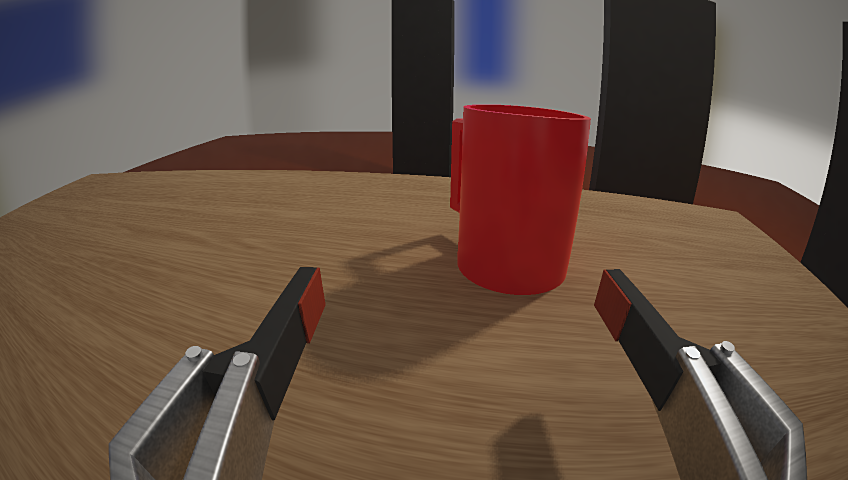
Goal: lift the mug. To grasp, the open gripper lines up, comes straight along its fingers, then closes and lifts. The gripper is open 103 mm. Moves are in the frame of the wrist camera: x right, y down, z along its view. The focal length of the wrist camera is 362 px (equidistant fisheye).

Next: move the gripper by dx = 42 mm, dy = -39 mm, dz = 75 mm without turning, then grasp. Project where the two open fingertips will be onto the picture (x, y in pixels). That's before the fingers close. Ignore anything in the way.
(432, 200) and (601, 205)

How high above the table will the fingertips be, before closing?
47 mm

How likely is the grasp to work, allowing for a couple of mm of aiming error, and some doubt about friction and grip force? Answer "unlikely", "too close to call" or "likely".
likely

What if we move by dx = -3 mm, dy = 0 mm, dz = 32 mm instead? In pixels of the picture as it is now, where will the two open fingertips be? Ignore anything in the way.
(335, 277) and (562, 279)

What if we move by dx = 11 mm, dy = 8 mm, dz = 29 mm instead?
(365, 297) and (589, 296)

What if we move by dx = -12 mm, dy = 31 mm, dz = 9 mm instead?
(303, 357) and (556, 360)

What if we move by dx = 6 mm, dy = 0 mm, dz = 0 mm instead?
(339, 288) and (612, 288)

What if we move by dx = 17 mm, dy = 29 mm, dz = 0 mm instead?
(370, 363) and (628, 355)

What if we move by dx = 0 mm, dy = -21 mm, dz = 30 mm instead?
(340, 230) and (569, 232)

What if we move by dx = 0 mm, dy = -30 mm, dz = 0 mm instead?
(322, 203) and (598, 208)

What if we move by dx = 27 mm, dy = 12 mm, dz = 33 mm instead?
(401, 305) and (614, 302)
